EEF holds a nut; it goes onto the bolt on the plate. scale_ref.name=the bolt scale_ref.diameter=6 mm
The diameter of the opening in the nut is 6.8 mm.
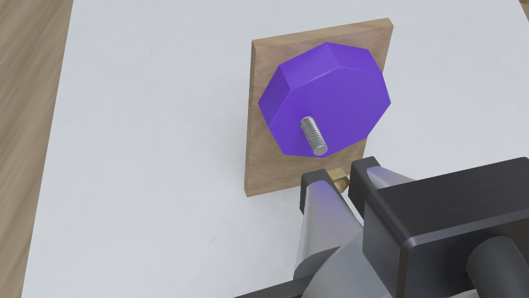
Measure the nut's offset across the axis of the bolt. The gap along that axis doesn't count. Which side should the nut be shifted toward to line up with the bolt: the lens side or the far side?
the lens side
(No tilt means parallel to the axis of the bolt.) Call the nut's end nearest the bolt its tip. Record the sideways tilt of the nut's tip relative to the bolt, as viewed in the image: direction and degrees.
Left, 6°
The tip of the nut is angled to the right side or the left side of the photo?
It is angled to the left side.
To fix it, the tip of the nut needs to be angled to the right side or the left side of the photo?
It needs to be angled to the right side.
